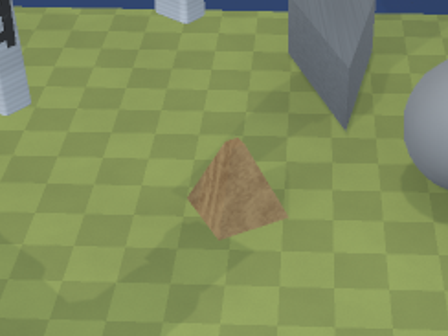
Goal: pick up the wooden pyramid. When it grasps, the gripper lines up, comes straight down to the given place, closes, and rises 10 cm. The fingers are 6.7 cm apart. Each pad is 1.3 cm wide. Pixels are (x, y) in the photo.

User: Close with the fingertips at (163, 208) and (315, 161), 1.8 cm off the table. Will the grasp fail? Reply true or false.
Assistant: false
